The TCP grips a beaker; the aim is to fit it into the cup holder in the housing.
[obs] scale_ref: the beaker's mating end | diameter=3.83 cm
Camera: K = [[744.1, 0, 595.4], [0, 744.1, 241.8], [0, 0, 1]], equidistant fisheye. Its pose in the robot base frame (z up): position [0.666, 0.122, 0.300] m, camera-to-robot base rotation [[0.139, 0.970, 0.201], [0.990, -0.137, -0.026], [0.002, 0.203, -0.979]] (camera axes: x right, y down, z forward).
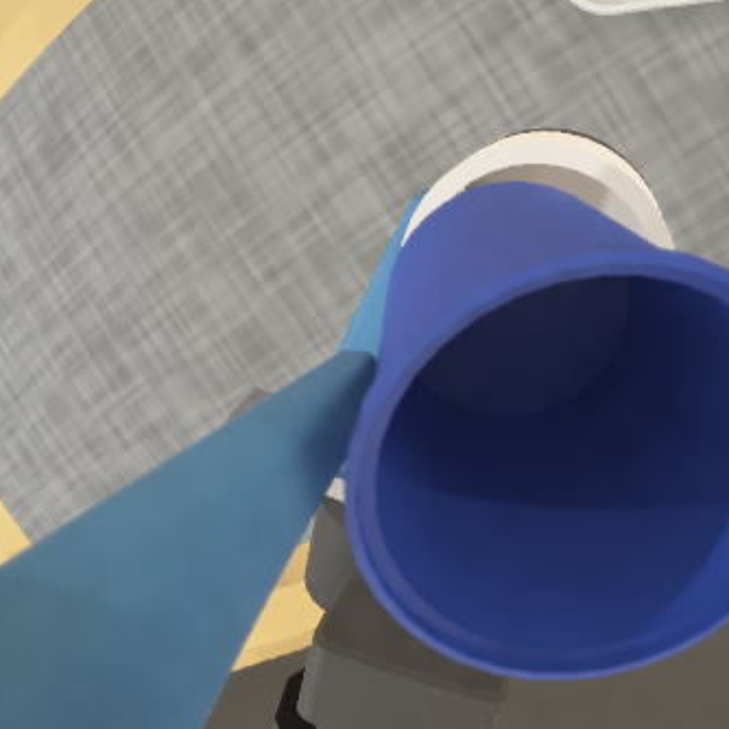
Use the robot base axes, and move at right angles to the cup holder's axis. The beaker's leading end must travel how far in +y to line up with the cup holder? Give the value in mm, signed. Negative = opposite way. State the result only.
2.6
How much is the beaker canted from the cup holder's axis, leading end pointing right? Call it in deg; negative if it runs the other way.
-14.3
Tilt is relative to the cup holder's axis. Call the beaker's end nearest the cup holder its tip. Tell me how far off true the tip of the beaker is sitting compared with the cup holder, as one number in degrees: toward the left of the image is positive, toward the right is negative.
14.3°
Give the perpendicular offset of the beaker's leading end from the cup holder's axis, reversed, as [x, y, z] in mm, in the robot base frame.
[0.6, 2.6, 0.0]
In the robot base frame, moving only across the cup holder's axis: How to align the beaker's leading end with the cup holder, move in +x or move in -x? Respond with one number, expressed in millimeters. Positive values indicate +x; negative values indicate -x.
0.6
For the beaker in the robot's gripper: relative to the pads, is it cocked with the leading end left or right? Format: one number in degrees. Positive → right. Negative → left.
-14.8
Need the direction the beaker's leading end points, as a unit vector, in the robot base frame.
[-0.07, -0.24, -0.97]
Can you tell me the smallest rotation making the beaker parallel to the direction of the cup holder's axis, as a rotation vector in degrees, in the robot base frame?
[14, -3, 0]
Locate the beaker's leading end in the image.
(512, 306)
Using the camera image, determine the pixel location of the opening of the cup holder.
(536, 284)
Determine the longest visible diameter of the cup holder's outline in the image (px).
240
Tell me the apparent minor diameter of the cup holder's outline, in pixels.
229
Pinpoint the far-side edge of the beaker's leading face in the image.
(480, 416)
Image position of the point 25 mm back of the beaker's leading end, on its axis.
(543, 371)
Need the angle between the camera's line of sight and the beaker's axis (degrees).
20.3
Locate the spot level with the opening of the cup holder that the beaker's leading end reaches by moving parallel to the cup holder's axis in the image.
(521, 282)
